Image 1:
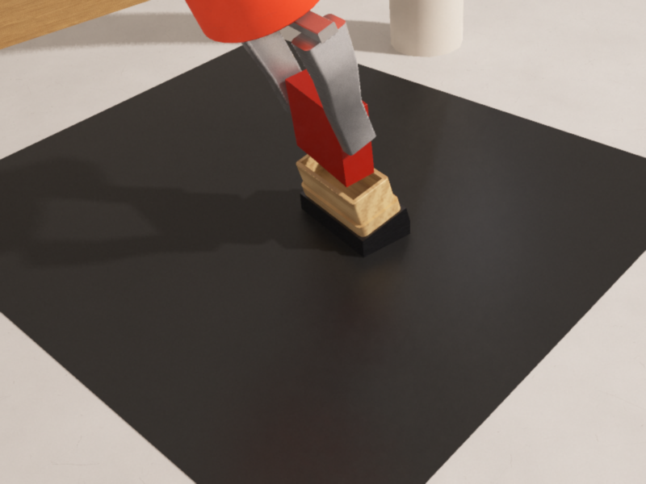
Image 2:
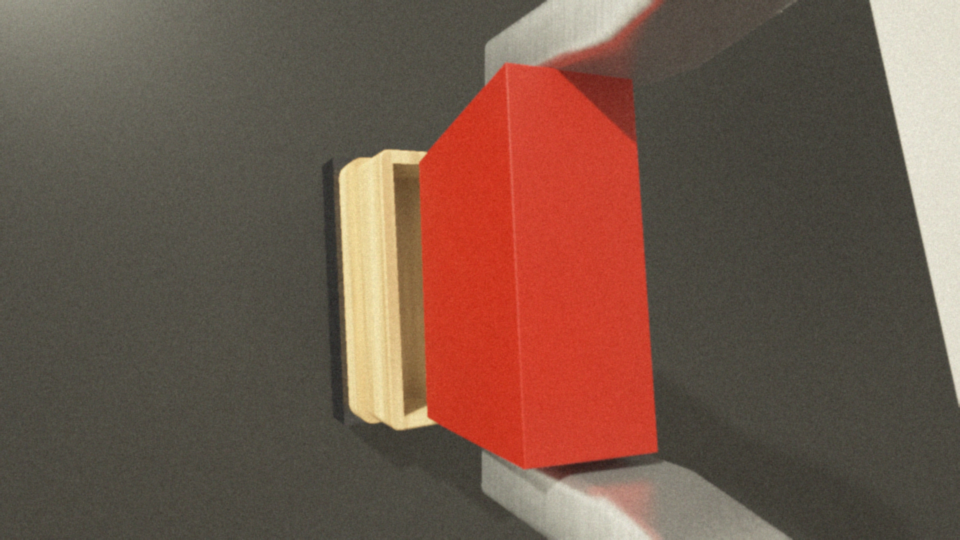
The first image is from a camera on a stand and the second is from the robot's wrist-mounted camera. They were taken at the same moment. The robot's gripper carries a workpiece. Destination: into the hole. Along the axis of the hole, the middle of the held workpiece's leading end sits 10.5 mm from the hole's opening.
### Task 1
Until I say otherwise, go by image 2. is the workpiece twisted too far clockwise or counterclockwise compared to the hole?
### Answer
clockwise
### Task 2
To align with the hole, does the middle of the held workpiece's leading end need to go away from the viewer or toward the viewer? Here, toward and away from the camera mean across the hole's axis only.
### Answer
Toward
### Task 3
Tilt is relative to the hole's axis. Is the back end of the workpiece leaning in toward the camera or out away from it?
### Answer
toward
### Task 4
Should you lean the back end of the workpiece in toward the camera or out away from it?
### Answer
away
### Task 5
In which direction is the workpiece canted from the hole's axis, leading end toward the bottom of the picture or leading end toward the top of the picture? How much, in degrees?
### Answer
Down, 4°
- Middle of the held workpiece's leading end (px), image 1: (334, 158)
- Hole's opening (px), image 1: (340, 170)
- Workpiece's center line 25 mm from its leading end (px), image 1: (329, 126)
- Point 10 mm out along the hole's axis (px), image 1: (335, 158)
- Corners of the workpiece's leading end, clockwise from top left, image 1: (297, 145), (323, 131), (374, 172), (346, 187)
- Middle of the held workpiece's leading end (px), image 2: (468, 286)
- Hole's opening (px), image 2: (444, 286)
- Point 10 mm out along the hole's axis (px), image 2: (463, 286)
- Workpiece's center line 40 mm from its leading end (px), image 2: (550, 266)
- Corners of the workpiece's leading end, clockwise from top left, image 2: (418, 161), (505, 166), (517, 409), (427, 417)
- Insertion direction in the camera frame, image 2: [-0.46, 0.03, 0.89]
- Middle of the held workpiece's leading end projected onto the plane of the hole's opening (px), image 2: (448, 286)
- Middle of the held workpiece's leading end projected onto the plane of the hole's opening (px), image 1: (339, 170)
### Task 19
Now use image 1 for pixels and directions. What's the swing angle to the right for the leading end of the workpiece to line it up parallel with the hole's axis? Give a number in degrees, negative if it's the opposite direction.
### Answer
9
